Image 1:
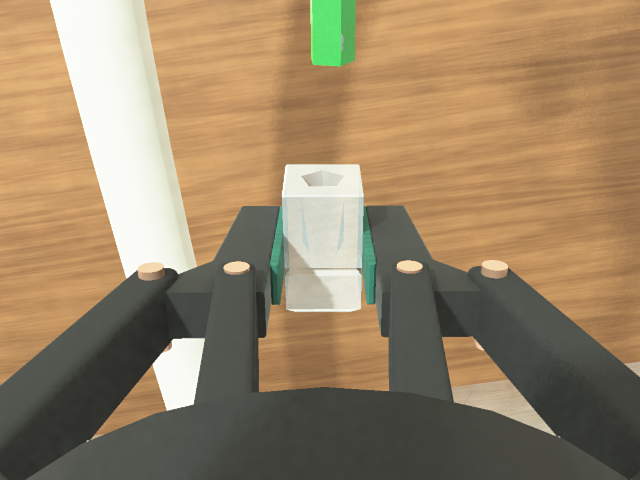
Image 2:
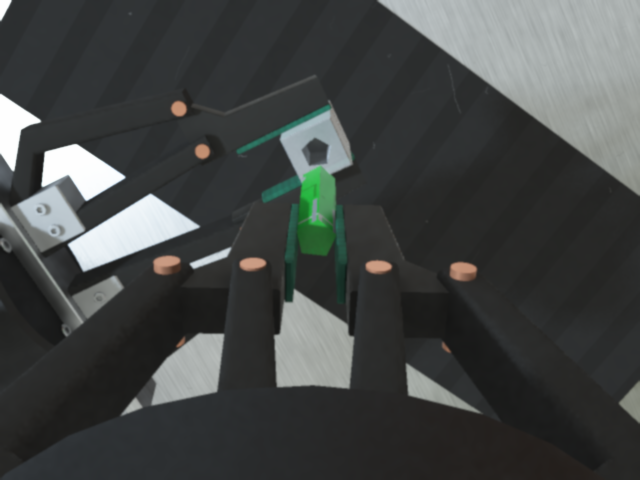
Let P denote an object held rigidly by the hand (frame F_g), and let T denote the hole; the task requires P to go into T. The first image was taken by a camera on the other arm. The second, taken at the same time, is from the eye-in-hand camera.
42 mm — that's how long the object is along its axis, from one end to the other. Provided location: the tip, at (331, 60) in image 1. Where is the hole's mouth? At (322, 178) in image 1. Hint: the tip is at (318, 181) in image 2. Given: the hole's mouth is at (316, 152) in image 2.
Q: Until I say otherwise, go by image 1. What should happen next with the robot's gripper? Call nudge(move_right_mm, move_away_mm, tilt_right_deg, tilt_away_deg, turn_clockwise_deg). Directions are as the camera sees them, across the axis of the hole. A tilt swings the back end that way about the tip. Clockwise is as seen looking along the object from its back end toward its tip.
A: nudge(-1.8, 0.0, 0, 1, -14)

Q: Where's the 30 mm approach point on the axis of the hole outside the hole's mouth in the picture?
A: (321, 37)

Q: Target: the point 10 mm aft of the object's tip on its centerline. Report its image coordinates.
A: (331, 8)

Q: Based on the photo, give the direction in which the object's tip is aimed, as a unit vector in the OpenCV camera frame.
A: [0.00, 0.87, 0.48]

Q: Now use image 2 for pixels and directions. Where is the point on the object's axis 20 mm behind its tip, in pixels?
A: (317, 205)

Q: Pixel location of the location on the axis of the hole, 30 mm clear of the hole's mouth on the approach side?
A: (315, 180)

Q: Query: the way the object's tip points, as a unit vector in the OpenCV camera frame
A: [0.00, -0.38, 0.92]

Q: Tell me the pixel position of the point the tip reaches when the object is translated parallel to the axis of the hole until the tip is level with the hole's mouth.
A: (318, 157)

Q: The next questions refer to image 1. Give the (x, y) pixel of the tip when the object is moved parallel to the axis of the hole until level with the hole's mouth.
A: (331, 178)

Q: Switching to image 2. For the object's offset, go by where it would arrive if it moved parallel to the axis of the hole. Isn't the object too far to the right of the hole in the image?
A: Yes

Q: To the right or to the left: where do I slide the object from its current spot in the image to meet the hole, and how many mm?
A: To the left, 1 mm
